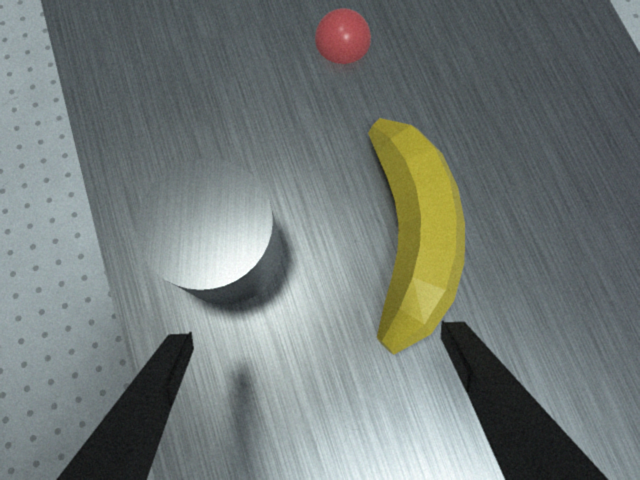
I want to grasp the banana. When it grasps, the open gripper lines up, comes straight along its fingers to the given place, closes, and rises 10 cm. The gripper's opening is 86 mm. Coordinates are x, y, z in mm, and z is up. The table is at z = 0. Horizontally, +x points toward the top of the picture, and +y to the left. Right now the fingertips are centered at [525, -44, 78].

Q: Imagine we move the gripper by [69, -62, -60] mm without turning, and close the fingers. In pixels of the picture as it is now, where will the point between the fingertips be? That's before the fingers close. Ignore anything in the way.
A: [441, 201]

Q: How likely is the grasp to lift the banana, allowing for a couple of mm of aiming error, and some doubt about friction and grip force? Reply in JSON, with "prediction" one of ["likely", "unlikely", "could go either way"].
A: {"prediction": "could go either way"}
